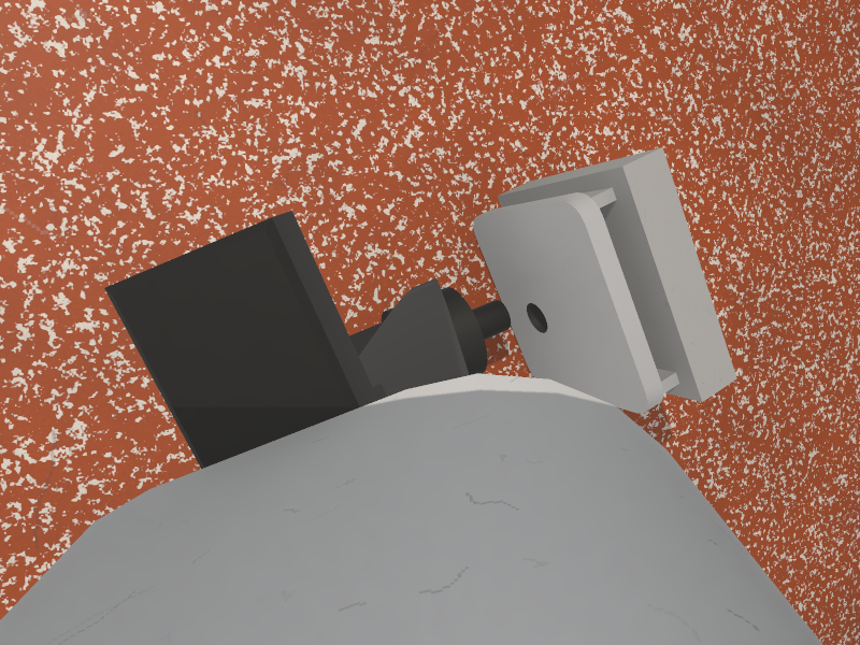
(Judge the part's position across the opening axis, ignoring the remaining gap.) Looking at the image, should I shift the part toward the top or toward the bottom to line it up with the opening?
Shift it toward the bottom of the image.

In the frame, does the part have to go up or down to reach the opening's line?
It has to go down in the frame.

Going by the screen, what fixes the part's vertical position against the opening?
Bring it lower

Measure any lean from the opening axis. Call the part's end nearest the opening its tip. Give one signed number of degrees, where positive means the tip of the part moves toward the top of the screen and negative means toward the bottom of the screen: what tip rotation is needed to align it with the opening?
5
